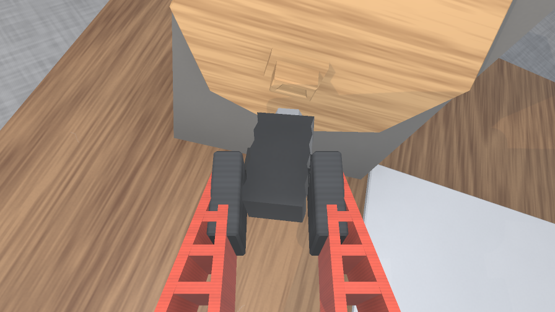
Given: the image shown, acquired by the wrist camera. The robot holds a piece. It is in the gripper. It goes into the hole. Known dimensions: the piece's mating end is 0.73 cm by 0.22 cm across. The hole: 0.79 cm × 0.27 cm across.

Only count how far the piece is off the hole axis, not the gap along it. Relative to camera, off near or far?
Far
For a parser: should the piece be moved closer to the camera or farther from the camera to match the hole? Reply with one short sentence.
It should be moved closer to the camera.
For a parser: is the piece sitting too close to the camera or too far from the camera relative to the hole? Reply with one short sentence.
It is too far from the camera.
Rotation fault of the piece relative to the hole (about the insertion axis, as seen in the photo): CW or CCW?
CCW
